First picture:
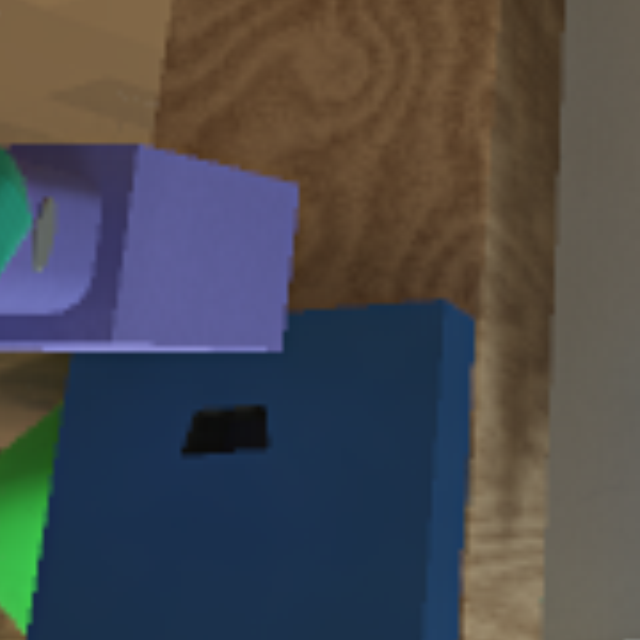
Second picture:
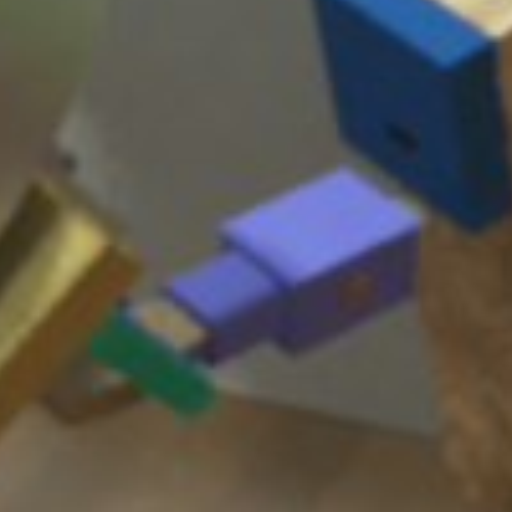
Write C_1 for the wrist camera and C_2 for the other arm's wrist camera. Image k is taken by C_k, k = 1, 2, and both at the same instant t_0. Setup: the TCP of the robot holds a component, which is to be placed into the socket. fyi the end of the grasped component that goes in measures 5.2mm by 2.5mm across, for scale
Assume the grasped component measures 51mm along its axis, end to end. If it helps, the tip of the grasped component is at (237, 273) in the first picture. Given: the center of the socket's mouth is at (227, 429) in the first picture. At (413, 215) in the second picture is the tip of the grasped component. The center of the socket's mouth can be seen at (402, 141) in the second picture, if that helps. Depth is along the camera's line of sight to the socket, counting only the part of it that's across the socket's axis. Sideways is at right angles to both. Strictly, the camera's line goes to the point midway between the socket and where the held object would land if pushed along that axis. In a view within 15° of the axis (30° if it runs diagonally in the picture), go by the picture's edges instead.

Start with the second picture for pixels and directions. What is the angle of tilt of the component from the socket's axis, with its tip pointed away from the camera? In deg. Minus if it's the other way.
9

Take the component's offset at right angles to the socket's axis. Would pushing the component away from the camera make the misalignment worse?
Yes

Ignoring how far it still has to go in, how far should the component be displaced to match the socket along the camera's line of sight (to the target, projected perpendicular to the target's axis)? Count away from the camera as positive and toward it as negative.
-6.8 mm

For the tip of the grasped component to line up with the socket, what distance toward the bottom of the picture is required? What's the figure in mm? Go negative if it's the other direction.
-7.7

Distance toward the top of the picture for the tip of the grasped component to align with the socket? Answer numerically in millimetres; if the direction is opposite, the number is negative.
7.7

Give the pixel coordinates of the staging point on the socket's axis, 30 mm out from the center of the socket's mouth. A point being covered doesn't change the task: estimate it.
(182, 271)

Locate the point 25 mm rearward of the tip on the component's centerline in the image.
(241, 300)

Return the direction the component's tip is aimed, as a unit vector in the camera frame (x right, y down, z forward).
[0.69, -0.47, 0.55]

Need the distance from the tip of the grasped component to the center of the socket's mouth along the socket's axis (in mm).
0.5

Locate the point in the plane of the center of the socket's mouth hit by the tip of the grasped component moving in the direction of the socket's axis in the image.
(416, 213)

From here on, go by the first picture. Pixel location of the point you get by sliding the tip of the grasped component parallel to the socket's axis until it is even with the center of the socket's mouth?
(241, 275)

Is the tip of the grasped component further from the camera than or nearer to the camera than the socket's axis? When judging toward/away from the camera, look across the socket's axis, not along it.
further

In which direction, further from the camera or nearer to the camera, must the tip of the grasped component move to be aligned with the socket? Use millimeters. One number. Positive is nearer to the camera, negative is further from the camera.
4.8

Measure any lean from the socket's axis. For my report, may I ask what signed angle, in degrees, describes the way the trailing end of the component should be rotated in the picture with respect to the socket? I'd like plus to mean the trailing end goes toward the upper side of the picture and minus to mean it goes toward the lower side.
+10°

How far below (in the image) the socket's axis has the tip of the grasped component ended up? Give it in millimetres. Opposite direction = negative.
-9.1

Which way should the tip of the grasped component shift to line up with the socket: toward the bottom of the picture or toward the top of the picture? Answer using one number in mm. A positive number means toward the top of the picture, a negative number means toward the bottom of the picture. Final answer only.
-9.1
